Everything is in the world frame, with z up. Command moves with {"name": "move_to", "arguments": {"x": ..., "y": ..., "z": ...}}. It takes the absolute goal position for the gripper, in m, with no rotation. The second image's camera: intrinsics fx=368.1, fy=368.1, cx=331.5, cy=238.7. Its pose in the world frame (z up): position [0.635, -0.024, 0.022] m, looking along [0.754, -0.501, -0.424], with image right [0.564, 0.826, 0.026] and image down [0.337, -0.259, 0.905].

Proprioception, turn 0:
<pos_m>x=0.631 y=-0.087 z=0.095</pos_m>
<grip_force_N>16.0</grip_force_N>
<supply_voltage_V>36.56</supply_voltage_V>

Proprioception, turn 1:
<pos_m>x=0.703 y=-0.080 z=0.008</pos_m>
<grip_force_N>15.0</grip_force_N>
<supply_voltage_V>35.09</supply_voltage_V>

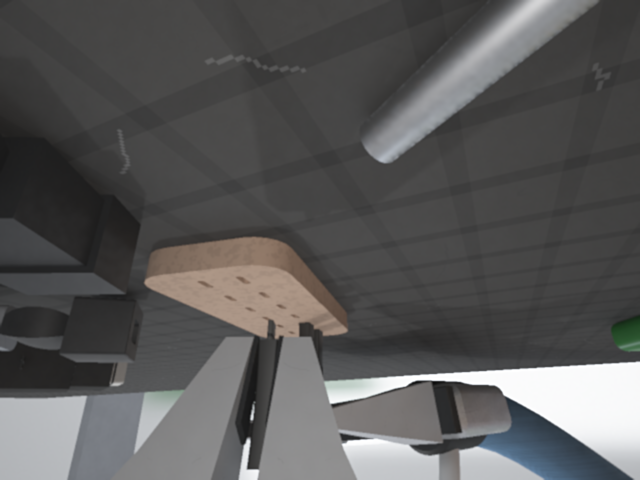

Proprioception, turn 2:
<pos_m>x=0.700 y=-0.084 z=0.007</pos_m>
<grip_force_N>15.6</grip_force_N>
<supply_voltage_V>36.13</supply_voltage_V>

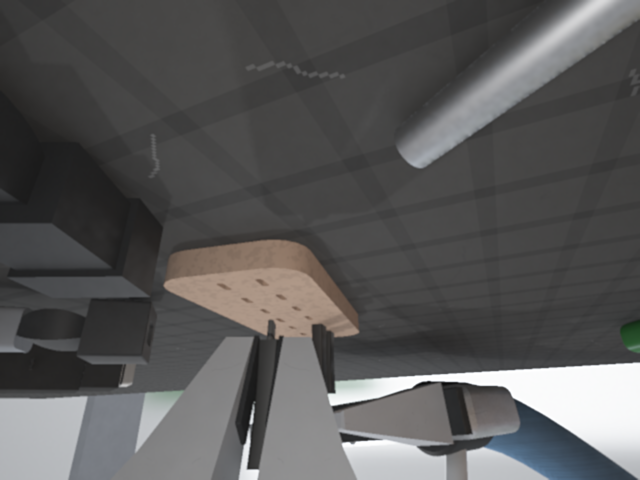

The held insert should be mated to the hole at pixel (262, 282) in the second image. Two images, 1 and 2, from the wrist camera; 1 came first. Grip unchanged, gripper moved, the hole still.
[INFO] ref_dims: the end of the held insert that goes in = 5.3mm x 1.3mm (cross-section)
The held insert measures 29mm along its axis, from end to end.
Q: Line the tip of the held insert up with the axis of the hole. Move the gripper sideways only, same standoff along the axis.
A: {"name": "move_to", "arguments": {"x": 0.702, "y": -0.090, "z": 0.007}}
